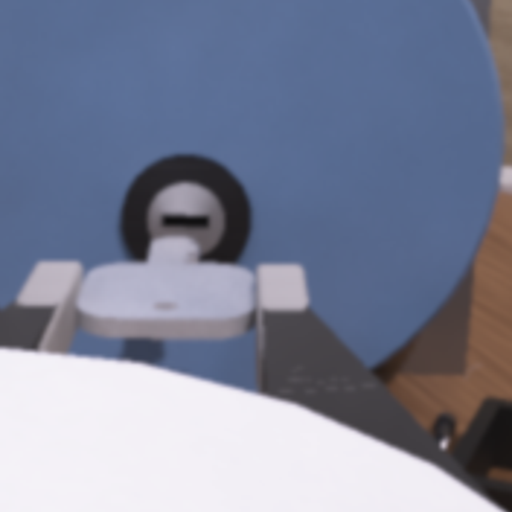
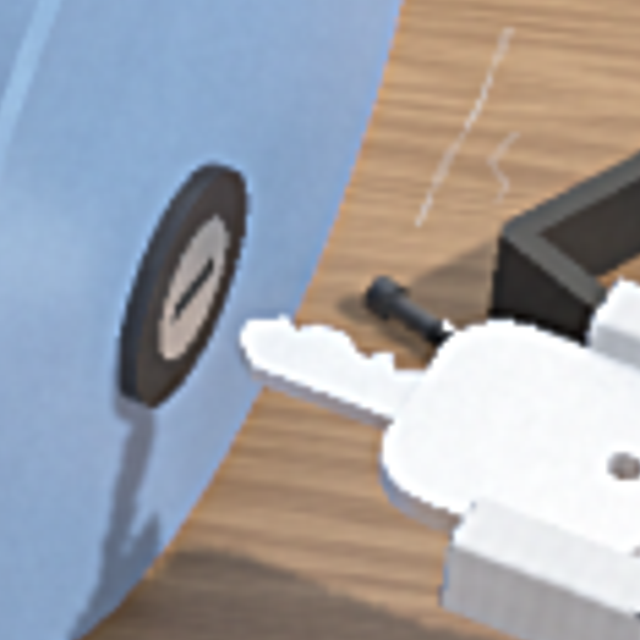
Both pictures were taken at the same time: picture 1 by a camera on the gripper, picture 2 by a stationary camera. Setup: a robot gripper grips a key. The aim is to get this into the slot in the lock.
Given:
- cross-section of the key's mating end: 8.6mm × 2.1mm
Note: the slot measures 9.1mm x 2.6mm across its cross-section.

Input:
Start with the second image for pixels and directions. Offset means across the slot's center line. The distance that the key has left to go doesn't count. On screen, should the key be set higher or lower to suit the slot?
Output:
higher
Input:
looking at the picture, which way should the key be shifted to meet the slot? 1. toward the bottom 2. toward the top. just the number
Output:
2
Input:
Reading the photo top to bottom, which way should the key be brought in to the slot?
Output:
Toward the top
